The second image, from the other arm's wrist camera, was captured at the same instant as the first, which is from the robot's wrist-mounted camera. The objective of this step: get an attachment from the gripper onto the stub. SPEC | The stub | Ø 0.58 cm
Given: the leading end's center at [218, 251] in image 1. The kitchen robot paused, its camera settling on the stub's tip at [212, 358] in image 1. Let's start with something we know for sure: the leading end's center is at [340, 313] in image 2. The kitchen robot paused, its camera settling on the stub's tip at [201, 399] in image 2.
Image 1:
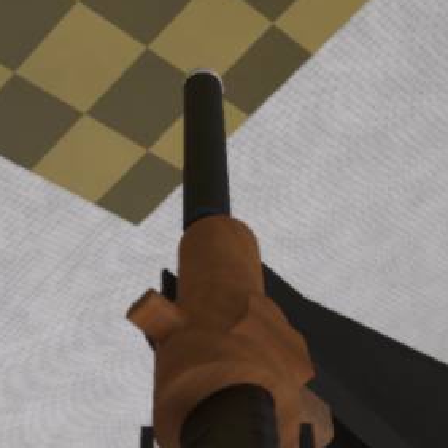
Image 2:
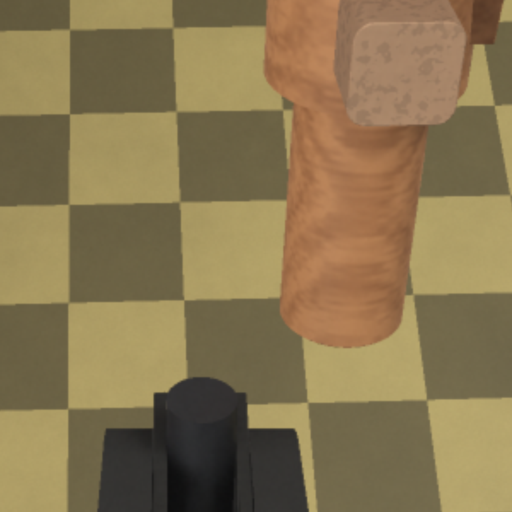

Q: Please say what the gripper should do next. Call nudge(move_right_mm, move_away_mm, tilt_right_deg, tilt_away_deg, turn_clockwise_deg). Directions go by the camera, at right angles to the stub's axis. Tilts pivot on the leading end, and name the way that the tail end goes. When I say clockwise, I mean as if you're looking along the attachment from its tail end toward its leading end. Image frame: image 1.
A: nudge(-1.5, 16.8, 0, 1, 0)
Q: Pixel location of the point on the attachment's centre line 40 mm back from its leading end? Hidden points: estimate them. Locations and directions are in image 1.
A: [227, 430]
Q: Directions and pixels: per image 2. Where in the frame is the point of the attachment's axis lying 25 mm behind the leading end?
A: [367, 46]
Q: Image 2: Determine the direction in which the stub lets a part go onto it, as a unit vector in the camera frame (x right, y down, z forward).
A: [0.00, 0.80, 0.61]
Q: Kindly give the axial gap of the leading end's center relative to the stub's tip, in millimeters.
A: 0.2 mm
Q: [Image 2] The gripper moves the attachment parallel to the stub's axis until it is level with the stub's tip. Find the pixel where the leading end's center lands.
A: [340, 315]
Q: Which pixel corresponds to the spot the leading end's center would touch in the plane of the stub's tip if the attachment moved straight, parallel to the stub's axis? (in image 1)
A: [218, 250]
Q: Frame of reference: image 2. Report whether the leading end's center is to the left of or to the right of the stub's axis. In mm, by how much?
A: right, 11.2 mm
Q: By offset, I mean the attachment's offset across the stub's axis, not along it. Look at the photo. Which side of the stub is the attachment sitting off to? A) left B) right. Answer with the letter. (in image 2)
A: B
